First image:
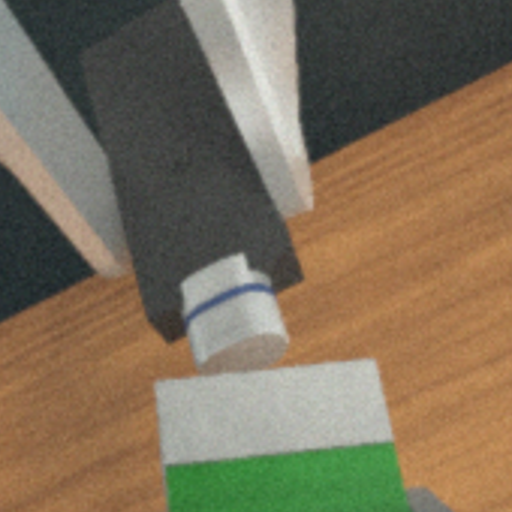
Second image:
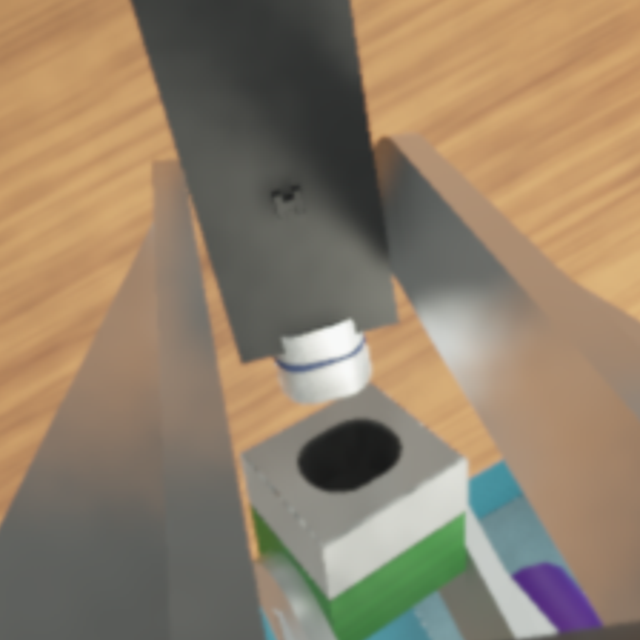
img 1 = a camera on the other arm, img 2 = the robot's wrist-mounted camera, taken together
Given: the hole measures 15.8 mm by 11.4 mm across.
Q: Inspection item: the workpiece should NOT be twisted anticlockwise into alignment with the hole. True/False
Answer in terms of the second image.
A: False
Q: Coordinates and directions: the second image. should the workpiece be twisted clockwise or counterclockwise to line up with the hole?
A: counterclockwise
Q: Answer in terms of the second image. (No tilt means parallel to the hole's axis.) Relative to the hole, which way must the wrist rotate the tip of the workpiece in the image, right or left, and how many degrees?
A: Left, 5 degrees
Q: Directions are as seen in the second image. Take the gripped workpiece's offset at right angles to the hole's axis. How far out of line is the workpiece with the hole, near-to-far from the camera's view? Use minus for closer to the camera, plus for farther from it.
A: +3.8 mm
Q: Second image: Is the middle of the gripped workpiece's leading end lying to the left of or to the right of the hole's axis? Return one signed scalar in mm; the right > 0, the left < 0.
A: -2.5
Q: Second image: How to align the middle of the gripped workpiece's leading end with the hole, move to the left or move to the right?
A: Right
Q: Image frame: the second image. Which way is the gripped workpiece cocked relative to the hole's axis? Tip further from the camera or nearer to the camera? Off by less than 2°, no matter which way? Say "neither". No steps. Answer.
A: Further
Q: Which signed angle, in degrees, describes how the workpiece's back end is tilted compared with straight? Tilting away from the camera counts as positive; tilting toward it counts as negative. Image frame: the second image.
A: -4°
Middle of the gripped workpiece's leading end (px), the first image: (243, 359)
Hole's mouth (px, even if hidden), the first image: (257, 416)
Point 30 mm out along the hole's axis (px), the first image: (227, 238)
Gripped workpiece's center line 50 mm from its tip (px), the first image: (169, 107)
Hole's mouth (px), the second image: (349, 454)
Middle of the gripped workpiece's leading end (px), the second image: (326, 378)
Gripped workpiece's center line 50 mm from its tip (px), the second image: (256, 77)
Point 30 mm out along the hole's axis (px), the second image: (335, 296)
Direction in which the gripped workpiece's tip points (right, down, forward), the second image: [0.24, 0.81, 0.53]
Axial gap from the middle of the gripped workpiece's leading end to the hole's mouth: 12.2 mm
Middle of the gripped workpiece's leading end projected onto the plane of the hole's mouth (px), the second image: (332, 437)
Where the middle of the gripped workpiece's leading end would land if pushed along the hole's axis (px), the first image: (255, 433)
